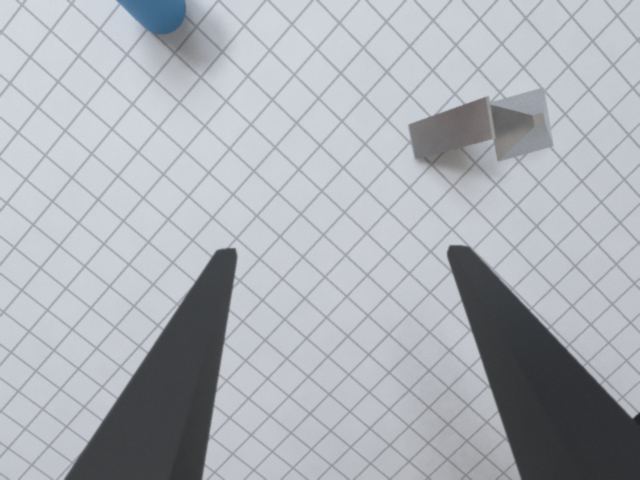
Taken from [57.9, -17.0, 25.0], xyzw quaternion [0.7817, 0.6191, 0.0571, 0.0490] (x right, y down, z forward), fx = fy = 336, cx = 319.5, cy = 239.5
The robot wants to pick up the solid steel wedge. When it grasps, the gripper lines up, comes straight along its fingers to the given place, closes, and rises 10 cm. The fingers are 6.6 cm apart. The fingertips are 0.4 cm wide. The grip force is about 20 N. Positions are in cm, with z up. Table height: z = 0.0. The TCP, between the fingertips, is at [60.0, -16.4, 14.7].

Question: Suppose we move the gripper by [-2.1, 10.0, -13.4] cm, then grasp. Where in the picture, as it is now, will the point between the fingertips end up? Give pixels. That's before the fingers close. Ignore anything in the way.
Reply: [457, 154]

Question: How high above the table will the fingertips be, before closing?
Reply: 1.3 cm

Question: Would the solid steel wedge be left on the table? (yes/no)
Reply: yes

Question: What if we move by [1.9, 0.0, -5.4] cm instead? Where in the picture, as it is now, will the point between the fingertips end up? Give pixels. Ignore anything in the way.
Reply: [340, 268]

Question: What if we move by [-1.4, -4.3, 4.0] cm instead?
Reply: [125, 271]
